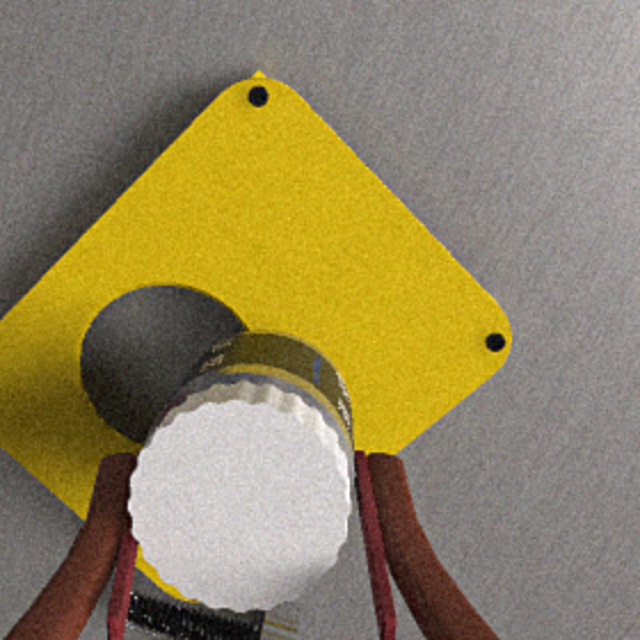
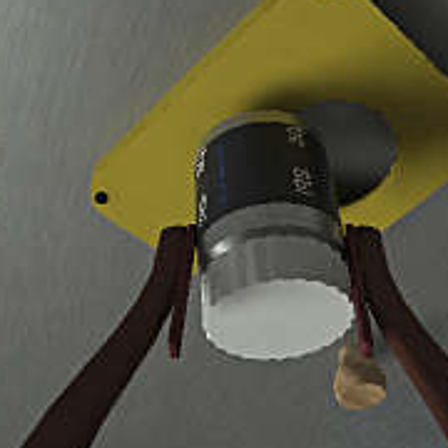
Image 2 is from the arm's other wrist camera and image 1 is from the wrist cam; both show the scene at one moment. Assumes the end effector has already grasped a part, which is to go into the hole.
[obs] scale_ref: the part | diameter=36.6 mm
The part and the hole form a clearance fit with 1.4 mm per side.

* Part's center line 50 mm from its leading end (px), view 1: (241, 496)
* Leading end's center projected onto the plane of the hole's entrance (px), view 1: (266, 404)
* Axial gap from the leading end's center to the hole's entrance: 4.3 mm
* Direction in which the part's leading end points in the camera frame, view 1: [0.09, -0.18, 0.98]
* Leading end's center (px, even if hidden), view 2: (259, 155)
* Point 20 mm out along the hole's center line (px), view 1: (150, 412)

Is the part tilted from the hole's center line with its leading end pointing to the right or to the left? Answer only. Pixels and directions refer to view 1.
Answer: Right
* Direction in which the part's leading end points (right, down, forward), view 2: [-0.09, -0.67, 0.74]

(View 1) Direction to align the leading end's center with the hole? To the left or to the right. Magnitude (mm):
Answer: Left, 22.5 mm

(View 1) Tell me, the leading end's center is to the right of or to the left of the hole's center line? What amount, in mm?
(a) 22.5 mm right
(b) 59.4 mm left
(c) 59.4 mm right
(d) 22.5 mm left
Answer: a
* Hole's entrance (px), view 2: (332, 160)
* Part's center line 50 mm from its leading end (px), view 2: (277, 305)
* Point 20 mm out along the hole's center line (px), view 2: (344, 204)
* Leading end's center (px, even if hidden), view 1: (265, 412)
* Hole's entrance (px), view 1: (167, 374)

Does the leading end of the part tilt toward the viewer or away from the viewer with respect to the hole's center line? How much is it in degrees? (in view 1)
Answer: Away, 8°
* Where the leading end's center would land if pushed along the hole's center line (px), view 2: (258, 146)
